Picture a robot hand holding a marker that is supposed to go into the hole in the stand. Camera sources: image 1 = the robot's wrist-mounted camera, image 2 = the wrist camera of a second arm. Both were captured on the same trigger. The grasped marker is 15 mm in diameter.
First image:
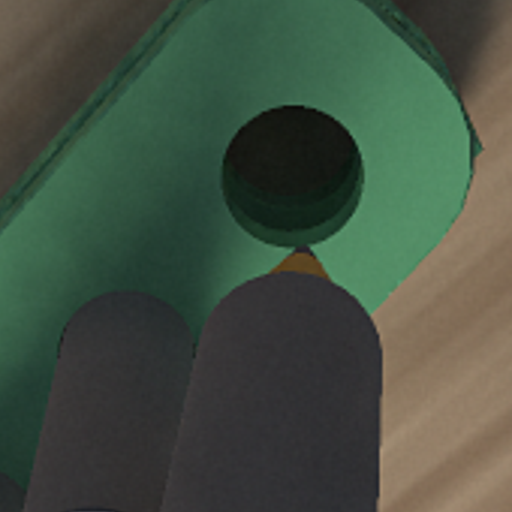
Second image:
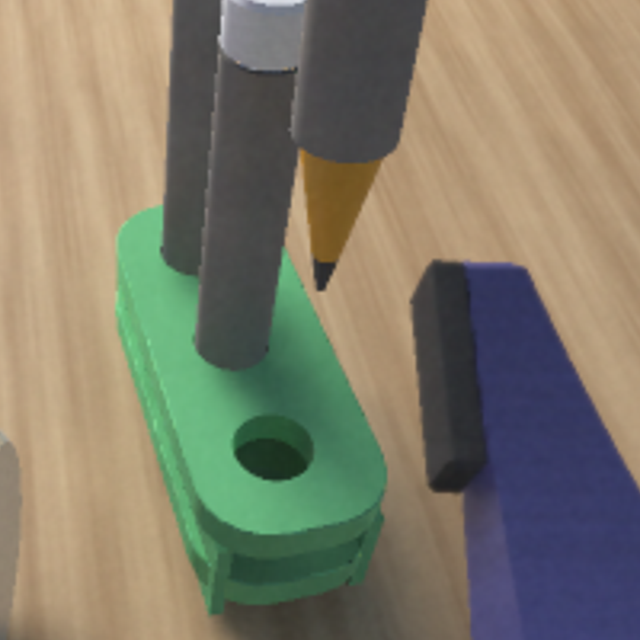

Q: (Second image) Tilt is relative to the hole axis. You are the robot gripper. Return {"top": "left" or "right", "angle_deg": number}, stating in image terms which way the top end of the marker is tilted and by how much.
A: {"top": "left", "angle_deg": 2.0}

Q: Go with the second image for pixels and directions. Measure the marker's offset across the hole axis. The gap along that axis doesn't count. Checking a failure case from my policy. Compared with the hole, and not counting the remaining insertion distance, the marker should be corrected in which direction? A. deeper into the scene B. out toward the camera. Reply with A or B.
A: A

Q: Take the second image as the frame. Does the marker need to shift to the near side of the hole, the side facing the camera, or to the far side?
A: far

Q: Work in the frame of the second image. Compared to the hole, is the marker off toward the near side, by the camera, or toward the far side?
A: Toward the near side, 1.0 mm.

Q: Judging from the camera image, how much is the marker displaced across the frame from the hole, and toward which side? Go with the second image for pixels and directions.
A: 2.7 mm toward the right

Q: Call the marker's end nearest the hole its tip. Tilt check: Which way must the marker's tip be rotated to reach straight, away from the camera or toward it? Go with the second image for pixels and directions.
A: The tip must be rotated 4.6° away from the camera.
